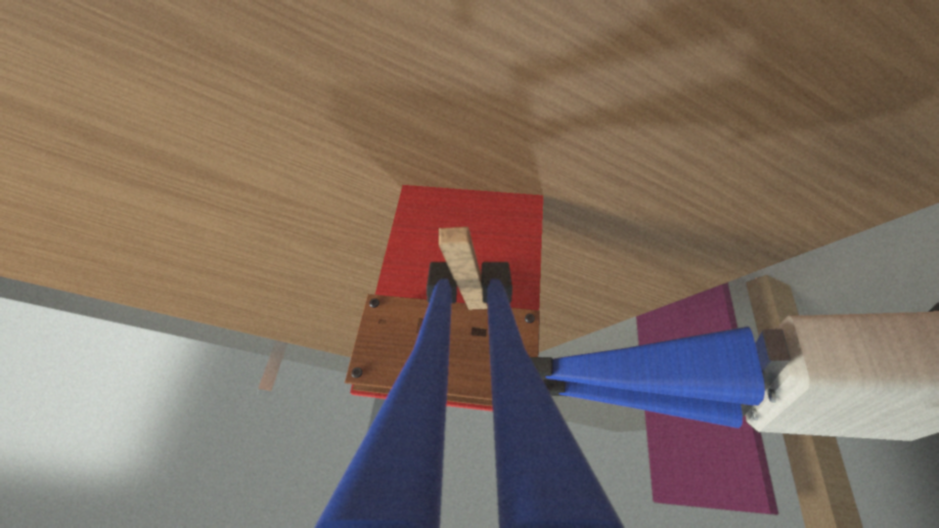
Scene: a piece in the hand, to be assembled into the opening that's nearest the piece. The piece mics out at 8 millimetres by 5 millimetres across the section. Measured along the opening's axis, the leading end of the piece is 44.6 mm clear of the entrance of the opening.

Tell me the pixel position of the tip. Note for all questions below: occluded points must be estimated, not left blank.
x=478, y=303

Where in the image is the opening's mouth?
x=479, y=331

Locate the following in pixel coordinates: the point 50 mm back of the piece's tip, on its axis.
x=463, y=263

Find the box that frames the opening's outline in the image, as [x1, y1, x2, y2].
[470, 326, 487, 337]

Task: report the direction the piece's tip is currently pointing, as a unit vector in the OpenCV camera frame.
[0.11, 0.35, 0.93]

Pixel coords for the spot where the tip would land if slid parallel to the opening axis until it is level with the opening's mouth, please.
x=478, y=337

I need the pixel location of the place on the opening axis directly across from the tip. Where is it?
x=478, y=296

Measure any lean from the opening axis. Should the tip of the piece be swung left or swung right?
It should be swung left.

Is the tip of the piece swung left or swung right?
It's swung right.

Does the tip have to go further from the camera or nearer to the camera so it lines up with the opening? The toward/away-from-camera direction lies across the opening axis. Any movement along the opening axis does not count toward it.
further

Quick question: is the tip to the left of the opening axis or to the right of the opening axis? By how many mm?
0 mm

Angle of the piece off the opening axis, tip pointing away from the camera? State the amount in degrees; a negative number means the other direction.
9

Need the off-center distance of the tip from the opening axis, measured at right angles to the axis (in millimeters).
3 mm
